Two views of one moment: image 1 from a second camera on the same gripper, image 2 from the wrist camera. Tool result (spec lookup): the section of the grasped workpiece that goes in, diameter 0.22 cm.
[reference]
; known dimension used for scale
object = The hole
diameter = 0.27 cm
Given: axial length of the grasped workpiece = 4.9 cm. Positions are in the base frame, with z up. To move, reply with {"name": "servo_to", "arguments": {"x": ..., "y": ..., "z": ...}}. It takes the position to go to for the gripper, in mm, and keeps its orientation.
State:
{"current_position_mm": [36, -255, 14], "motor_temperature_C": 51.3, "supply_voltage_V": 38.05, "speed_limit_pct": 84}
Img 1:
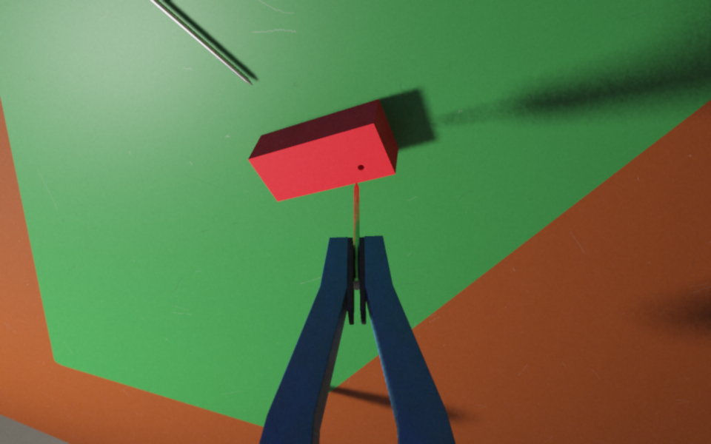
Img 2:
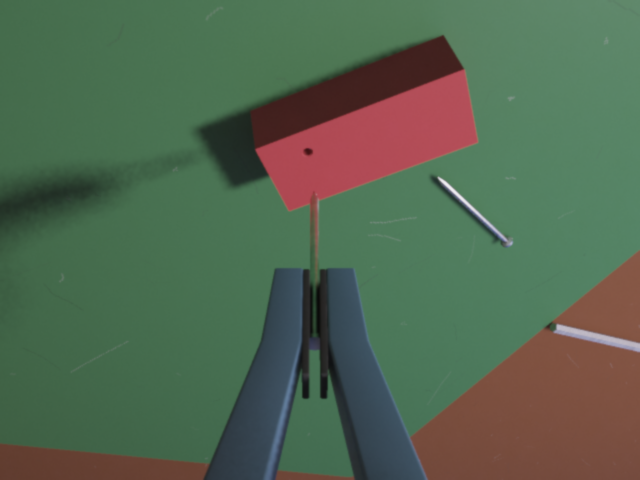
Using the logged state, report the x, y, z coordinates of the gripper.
[36, -255, 14]
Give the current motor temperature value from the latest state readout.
51.3 C
